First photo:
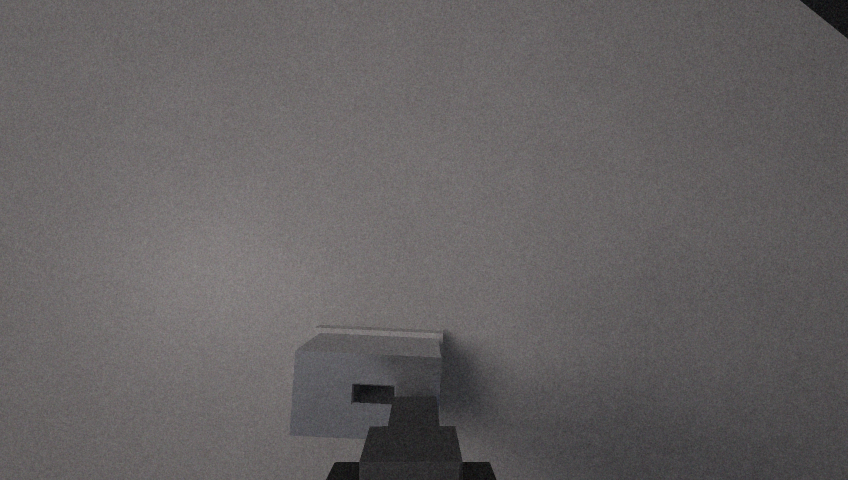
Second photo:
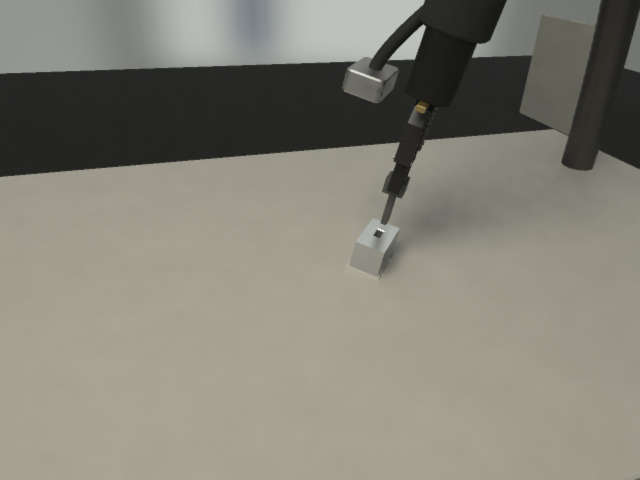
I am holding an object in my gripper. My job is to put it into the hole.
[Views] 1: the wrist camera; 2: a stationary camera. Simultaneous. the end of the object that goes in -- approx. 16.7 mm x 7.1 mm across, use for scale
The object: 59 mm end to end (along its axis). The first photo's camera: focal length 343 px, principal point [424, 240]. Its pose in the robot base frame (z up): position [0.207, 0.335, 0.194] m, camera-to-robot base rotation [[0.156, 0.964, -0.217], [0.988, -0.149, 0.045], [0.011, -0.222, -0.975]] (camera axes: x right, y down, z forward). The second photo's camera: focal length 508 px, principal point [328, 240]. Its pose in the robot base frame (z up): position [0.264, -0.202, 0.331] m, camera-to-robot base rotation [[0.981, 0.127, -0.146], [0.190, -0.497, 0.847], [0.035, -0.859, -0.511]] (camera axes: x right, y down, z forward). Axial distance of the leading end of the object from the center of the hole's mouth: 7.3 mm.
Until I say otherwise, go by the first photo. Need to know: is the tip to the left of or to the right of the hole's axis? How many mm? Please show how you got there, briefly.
Tip at [414, 404], hole at [373, 395]
Gap along the axis ≈ 7.3 mm
Pushed straight in, it lands at [415, 397]
Its miss has a component of 41.0 px to the right
Scale that way ≈ 2.41 px/mm
Offset = 41.0 / 2.41 = 17.0 mm
=> right, 17.0 mm
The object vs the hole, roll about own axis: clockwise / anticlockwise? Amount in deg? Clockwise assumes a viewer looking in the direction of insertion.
anticlockwise, 3°
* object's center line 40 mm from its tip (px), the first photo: [412, 466]
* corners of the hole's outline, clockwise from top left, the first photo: [353, 385], [394, 387], [393, 405], [352, 403]
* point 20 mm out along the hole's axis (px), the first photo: [365, 417]
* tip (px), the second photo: [384, 221]
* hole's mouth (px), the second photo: [378, 233]
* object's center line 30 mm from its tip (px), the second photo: [391, 199]
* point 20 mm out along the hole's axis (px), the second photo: [383, 218]
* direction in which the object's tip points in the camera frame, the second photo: [-0.20, 0.81, 0.55]
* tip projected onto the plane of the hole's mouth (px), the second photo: [383, 226]
